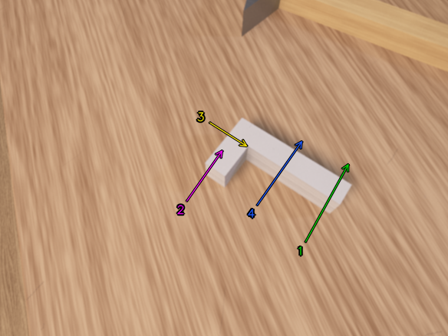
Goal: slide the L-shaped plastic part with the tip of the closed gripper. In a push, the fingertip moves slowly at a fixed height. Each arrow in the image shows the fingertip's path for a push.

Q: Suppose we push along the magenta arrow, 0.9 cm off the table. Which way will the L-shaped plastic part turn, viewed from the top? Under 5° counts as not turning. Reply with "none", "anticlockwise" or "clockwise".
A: clockwise
